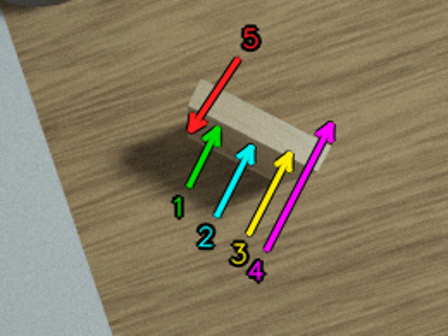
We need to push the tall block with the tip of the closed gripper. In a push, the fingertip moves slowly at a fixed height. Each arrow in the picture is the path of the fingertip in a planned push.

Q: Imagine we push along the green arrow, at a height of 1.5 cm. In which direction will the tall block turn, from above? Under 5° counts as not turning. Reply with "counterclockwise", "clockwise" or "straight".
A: clockwise

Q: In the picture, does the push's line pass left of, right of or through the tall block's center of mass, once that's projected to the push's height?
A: Left of it

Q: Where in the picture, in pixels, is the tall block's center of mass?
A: (247, 141)

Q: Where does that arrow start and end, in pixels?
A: From (189, 185) to (217, 129)
